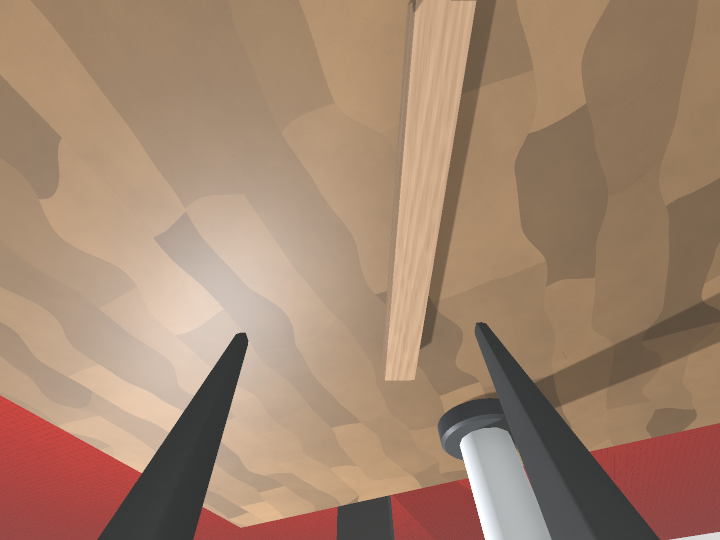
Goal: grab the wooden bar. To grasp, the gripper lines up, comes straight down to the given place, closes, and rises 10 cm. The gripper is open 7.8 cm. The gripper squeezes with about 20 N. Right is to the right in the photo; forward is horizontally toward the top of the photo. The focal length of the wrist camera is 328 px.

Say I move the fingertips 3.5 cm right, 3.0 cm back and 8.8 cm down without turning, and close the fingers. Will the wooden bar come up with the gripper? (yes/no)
no

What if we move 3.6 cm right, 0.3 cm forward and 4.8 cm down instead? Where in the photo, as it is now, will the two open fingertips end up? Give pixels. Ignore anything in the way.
[351, 253] and [521, 246]

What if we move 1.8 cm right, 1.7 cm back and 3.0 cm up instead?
[294, 450] and [557, 438]

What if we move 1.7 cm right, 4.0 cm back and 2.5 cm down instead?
[312, 356] and [476, 349]

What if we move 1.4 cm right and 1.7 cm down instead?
[296, 303] and [498, 295]

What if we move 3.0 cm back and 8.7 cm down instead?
[293, 266] and [420, 261]

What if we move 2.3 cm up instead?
[226, 395] and [500, 383]

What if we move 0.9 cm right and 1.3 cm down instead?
[280, 310] and [487, 301]
